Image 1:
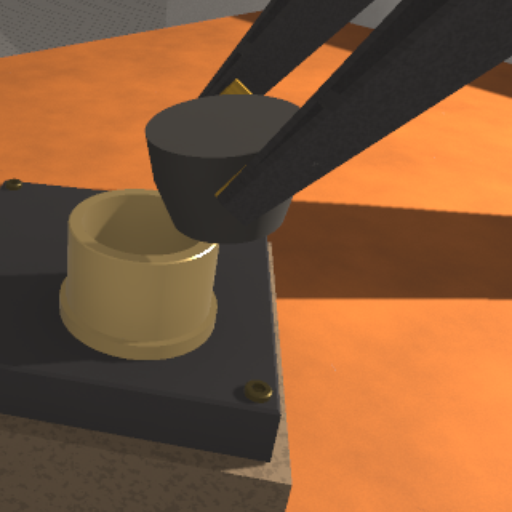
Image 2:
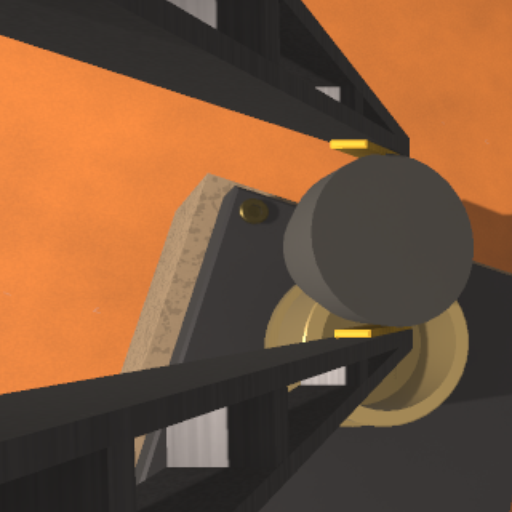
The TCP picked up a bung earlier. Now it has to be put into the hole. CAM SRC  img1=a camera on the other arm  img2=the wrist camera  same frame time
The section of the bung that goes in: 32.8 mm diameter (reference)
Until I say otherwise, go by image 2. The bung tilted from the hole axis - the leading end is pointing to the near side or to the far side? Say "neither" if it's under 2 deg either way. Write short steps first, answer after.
Leading end at (343, 251)
20 mm back along its center line: (390, 242)
If it were straight, that would be at (375, 240)
The difference has a component of 15.2 px to the far side
At about 4.97 px/mm, that's 15.2 / 4.97 = 3.1 mm
Its rear end leans asin(3.1 / 20) = 9° that way, so its leading end points to the near side
Answer: near side

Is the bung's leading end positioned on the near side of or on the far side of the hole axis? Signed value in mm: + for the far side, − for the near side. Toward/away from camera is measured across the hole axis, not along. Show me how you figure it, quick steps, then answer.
Image 2: leading end at (343, 251), hole at (392, 343)
Image 1: leading end at (227, 215), hole at (143, 222)
Let g be the gap along the axis, d the offset away from image 2's camera, and s the offset downward in image 2
s ≈ -23.4 mm
In image 2 it looks -10.2 mm out along the axis: 0.34 g + 0.92 d + 0.17 s = -10.2
In image 1 it looks 3.3 mm out along the axis: 0.87 g - 0.18 d + 0.46 s = 3.3
Solving: g = 13.7 mm, d = -11.8 mm
Answer: -11.8

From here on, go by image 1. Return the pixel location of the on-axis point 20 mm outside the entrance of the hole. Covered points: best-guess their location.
(149, 155)

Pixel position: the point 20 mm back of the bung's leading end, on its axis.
(224, 138)

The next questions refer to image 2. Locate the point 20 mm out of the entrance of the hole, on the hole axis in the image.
(425, 342)

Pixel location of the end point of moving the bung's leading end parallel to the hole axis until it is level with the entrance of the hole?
(325, 257)

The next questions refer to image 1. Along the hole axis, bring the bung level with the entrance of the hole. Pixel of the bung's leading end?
(219, 263)
